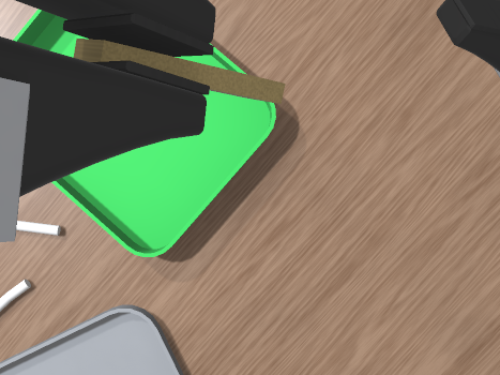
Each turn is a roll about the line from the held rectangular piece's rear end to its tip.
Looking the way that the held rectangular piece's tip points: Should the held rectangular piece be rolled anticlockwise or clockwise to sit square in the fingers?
Anticlockwise
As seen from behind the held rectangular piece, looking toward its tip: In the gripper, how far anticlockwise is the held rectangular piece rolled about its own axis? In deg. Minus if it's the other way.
-9
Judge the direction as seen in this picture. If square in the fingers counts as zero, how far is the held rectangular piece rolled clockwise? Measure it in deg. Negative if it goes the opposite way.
+9
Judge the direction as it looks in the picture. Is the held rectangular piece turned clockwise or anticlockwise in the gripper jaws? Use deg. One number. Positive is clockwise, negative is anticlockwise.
+9
